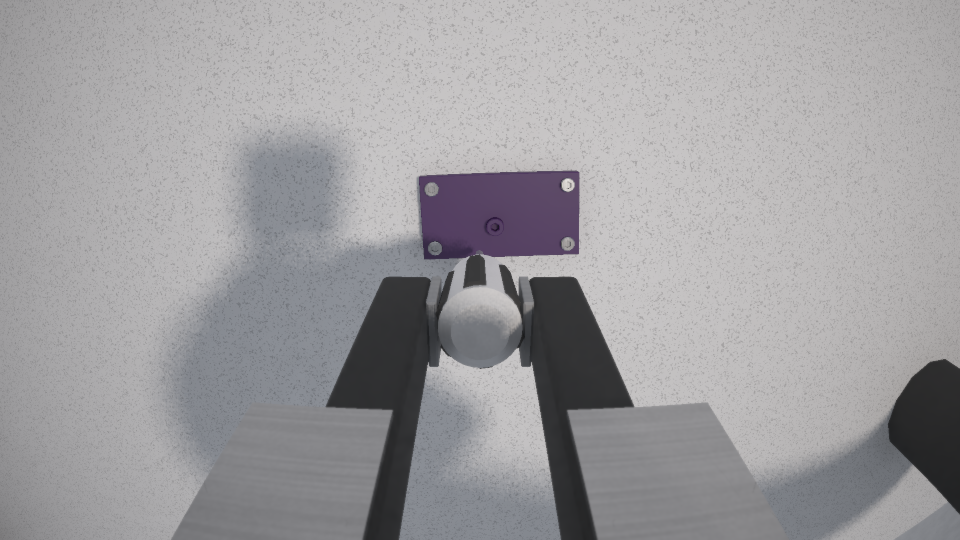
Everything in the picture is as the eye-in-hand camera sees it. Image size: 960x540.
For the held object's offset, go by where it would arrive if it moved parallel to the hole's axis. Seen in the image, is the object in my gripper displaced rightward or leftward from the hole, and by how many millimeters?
Leftward, 6.9 mm
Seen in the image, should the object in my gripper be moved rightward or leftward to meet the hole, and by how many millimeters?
Rightward, 6.9 mm
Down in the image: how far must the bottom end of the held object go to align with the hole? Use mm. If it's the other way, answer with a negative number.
-8.9
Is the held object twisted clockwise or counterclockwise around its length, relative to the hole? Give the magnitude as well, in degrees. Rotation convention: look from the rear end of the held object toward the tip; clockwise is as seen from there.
Unclear from this view: somewhere between 29° clockwise and 2° counterclockwise. A closer look or another angle would help.
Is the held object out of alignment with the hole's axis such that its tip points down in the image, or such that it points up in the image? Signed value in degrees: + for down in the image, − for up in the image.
6
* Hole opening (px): (495, 227)
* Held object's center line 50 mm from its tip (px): (479, 277)
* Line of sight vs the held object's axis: 9°
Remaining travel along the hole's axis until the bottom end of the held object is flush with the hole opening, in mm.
Hard to tell when looking along the axis: roughly 5 to 28 mm. A side view would settle it.
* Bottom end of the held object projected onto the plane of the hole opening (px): (479, 247)
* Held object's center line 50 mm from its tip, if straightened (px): (479, 293)
